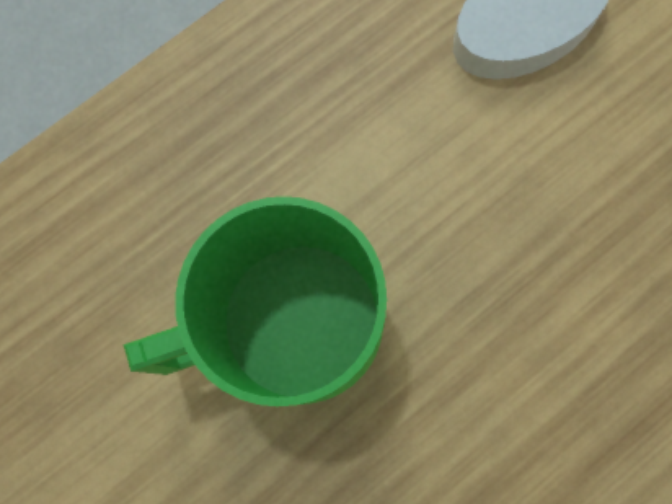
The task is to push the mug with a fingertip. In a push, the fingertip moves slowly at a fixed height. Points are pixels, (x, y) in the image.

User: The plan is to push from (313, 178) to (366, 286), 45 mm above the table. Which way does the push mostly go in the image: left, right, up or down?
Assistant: down

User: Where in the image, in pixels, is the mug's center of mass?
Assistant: (283, 317)

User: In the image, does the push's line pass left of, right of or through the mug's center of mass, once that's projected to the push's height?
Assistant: Right of it

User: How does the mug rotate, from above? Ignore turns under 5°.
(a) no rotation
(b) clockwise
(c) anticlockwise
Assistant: b
